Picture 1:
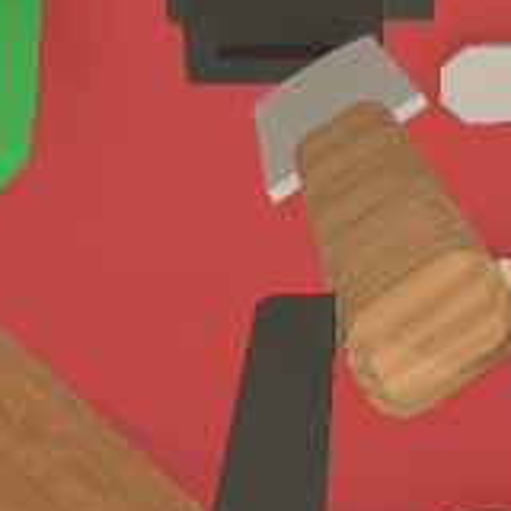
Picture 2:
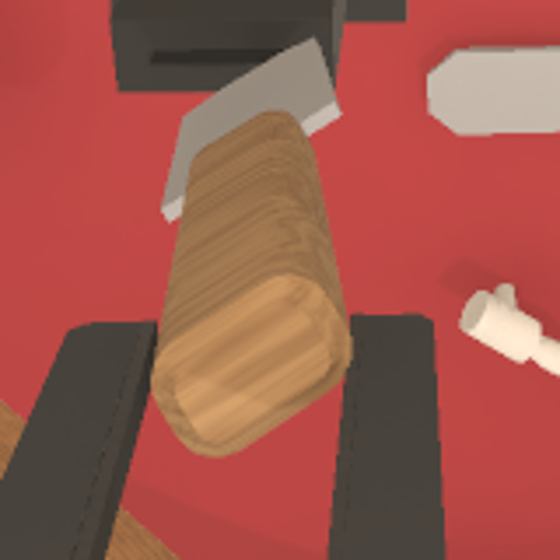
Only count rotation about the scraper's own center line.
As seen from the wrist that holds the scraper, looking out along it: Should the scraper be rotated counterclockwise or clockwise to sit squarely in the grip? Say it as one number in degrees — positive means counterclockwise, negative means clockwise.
-30.2

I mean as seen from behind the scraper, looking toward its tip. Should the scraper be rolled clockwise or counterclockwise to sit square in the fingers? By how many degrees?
Clockwise, 30.2°

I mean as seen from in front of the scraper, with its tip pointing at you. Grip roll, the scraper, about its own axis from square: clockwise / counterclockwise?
Clockwise

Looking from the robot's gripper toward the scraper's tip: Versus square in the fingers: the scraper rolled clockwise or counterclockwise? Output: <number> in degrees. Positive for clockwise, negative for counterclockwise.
-30.2
